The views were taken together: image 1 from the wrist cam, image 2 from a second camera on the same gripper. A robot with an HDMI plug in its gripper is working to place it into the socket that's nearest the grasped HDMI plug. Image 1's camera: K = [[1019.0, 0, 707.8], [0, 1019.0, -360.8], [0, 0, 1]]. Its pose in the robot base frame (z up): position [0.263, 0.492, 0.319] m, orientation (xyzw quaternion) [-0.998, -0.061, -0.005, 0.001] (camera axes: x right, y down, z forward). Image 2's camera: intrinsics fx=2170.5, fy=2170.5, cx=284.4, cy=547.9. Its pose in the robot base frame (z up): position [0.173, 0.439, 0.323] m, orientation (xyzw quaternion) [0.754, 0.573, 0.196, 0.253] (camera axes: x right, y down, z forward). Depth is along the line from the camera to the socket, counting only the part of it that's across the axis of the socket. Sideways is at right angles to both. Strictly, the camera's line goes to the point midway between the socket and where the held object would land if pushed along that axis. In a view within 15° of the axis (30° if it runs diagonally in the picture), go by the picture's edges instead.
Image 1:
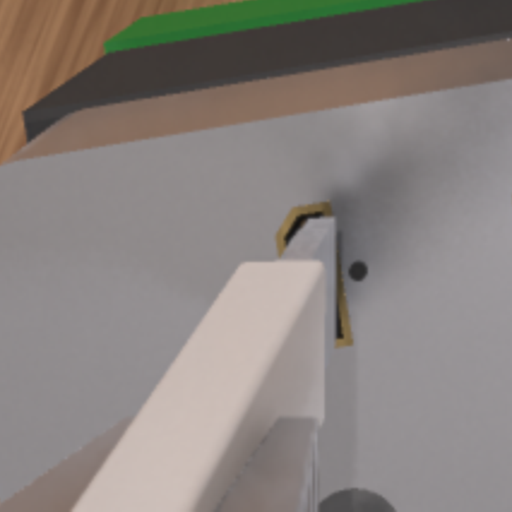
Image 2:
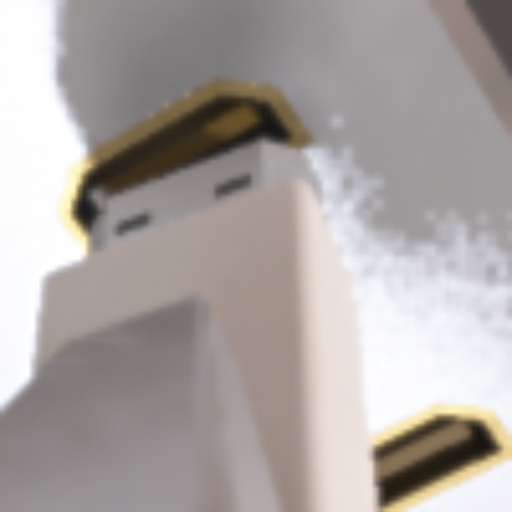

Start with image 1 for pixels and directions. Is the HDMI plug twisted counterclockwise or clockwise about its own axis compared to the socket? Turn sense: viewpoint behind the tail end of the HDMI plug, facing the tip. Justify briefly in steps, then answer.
Across its tip, its midline runs from (292, 283) to (335, 282)
Matched to the socket, that would run from (293, 286) to (335, 278)
So it's rolled about 9° clockwise
Answer: clockwise
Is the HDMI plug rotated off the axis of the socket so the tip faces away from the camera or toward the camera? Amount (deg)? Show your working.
If it were straight, the HDMI plug would be seen about 36° from end-on
It's seen about 35° from end-on
Its tail end leans 36 - 35 = 1° toward the camera, so its tip points away from the camera
Answer: 1° away
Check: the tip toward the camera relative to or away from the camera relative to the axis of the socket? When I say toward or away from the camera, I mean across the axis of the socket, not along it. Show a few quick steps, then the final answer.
Image 1: tip at (314, 282), socket at (312, 277)
Image 2: tip at (199, 198), socket at (171, 164)
Let g be the gap along the axis, d the offset away from image 1's camera, and s the offset to the right in image 1
s ≈ 0.4 mm
In image 1 it looks 0.3 mm out along the axis: 0.59 g + 0.81 d = 0.3
In image 2 it looks 1.8 mm across the axis (right is positive): -1.0 d - 0.05 s = 1.8
Solving: g = 3.0 mm, d = -1.8 mm
Answer: toward
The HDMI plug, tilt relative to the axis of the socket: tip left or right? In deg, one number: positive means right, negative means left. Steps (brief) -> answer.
Tip at (314, 282)
20 mm back along its center line: (236, 424)
If it were straight, that would be at (228, 426)
The difference has a component of 6.3 px right
At about 11.43 px/mm, that's 6.3 / 11.43 = 0.6 mm
Its tail end leans asin(0.6 / 20) = 2° that way, so its tip points left
Answer: -2
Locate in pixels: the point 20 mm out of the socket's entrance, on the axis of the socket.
(228, 415)
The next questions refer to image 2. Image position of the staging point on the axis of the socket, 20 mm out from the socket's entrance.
(157, 342)
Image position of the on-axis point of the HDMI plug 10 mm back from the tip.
(198, 290)
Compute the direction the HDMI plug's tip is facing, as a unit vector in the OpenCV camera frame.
[-0.03, -0.63, 0.78]
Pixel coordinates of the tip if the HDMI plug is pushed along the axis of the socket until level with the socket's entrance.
(200, 175)
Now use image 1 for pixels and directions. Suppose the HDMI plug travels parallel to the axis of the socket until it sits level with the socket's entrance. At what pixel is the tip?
(324, 265)
